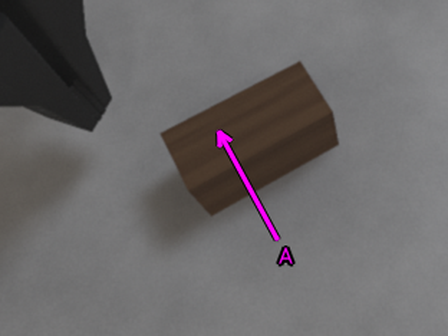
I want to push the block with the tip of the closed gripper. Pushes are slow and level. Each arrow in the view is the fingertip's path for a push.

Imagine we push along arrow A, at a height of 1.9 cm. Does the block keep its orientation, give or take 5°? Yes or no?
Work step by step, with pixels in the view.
The push goes from [276, 238] to [219, 132].
In the view, it goes mostly up.
The center of mass is at [255, 139]. Projected to the push's height, it's at [252, 133].
The push's line passes left of the center of mass.
Pushing up, left of the center of mass, turns it clockwise.
Answer: No
